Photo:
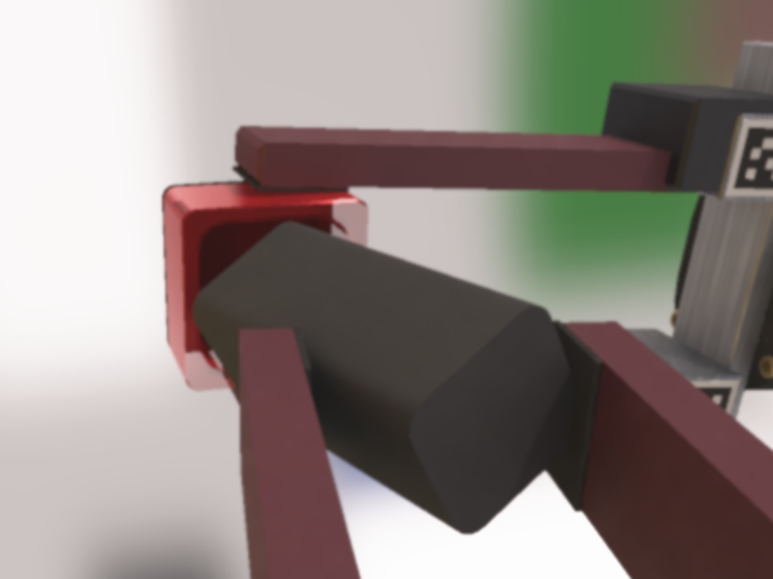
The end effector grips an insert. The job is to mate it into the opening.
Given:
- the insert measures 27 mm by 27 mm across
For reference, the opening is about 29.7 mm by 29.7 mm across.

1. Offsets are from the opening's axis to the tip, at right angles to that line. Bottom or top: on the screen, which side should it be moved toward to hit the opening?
top
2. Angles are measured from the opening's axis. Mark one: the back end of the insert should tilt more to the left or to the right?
left
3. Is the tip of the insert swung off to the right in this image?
No.
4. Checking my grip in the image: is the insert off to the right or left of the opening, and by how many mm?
Left, 3 mm
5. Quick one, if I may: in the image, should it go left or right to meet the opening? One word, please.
right
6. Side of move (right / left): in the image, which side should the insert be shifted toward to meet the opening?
Right
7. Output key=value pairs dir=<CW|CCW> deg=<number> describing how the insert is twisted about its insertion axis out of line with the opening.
dir=CCW deg=30
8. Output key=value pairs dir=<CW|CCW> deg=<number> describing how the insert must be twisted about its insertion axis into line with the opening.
dir=CW deg=30
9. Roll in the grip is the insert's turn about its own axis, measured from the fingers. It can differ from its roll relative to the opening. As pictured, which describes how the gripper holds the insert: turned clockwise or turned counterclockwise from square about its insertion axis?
It's held turned counterclockwise from square.
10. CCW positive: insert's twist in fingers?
+30°
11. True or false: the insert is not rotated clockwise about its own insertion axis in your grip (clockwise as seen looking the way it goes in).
True
